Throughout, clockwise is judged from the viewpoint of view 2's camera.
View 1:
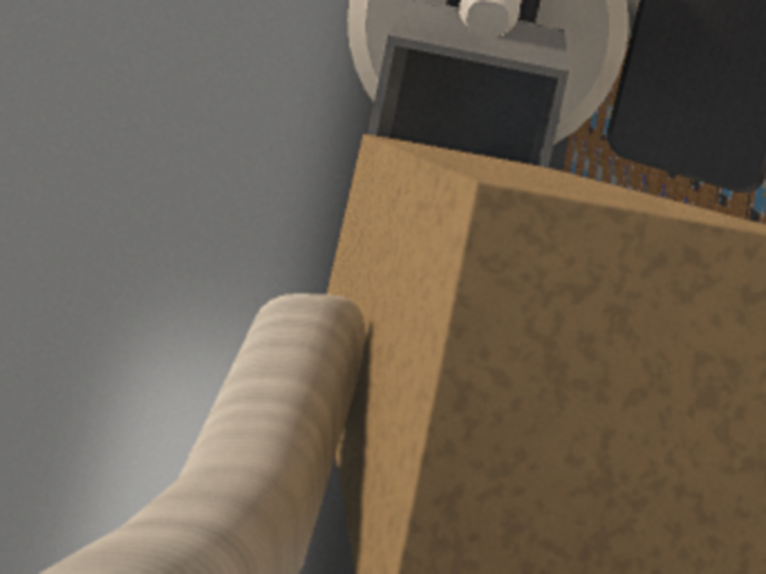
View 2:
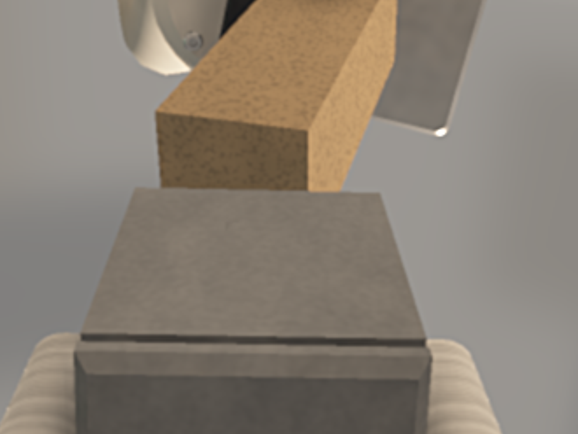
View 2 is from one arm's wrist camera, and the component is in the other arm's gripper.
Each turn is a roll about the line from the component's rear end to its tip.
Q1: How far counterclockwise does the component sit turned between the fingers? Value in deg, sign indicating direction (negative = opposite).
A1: 9

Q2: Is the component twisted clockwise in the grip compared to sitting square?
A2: no
